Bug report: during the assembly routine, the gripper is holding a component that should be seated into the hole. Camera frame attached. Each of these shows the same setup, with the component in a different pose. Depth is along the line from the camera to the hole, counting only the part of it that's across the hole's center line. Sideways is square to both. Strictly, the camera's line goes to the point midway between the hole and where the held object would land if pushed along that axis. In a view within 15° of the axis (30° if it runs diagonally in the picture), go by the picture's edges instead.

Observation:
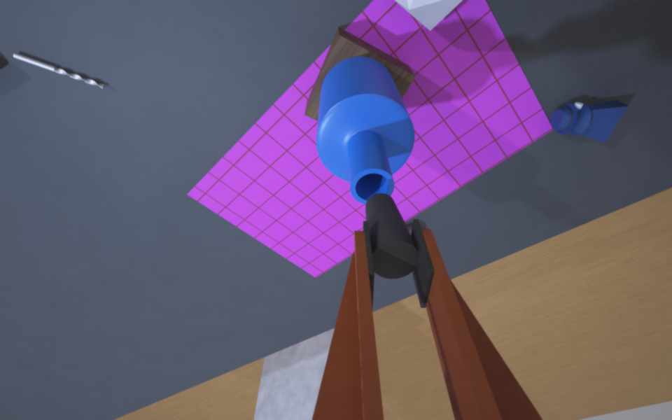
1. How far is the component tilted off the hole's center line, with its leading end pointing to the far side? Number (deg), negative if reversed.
10
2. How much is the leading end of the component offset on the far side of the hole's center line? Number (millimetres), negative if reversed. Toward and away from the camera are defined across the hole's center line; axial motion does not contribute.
3.5
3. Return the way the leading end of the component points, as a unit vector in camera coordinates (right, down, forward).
[-0.02, -0.49, 0.87]

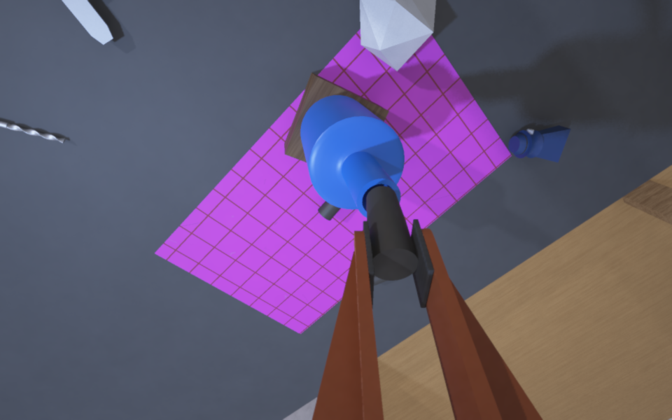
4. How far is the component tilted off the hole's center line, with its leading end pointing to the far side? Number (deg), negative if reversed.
-4
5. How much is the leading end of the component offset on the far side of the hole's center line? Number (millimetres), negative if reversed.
-2.8
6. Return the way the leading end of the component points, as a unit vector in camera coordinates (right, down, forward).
[-0.01, -0.63, 0.78]

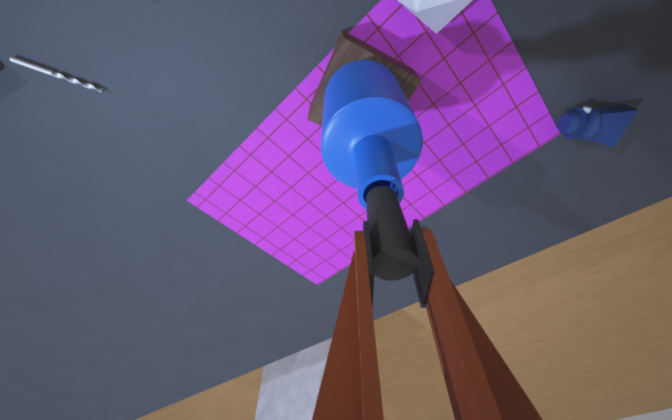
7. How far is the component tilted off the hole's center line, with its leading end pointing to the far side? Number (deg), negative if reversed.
0
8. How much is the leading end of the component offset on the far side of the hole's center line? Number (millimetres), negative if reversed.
0.0
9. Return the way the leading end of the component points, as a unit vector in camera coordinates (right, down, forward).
[-0.01, -0.63, 0.78]

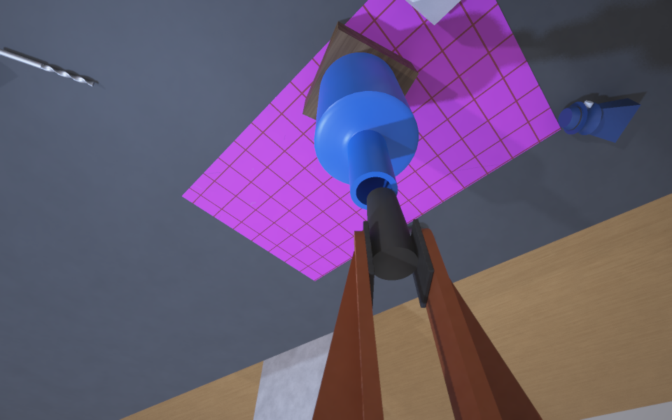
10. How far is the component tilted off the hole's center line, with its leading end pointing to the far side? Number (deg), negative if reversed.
2
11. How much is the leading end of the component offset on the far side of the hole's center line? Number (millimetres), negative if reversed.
5.2
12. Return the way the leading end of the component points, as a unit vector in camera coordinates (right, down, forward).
[0.00, -0.60, 0.80]

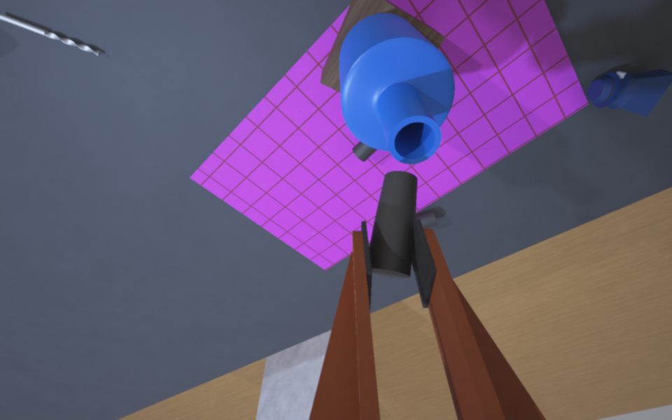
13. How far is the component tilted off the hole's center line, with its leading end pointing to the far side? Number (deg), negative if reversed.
-26
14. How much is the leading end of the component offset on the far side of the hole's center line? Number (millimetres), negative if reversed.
11.1
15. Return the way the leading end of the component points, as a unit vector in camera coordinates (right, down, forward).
[0.19, -0.93, 0.31]

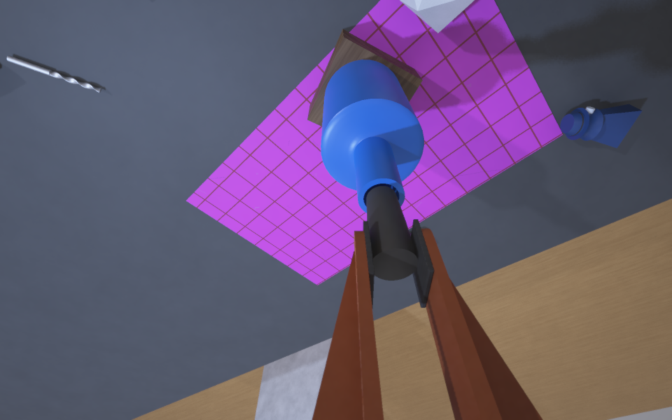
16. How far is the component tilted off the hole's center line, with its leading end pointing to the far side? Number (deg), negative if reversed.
0
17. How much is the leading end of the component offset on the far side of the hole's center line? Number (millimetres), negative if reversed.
0.0
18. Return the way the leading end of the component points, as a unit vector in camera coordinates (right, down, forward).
[-0.01, -0.63, 0.78]

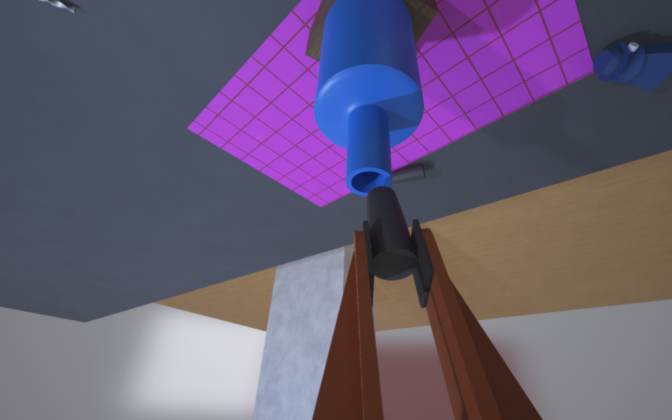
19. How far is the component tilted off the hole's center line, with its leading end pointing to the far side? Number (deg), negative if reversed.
18
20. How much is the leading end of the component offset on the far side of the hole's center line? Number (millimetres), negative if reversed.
3.6
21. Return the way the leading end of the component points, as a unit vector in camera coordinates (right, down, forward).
[-0.01, -0.63, 0.78]

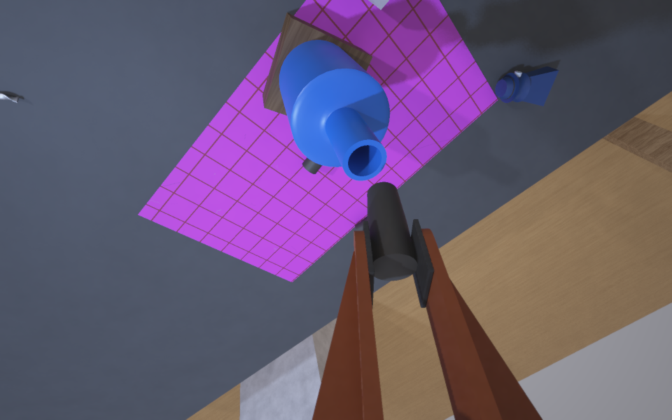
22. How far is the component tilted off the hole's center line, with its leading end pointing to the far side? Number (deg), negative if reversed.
0
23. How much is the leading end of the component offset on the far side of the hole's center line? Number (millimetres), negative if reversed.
10.4
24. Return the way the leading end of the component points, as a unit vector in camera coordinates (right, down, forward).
[-0.01, -0.71, 0.70]
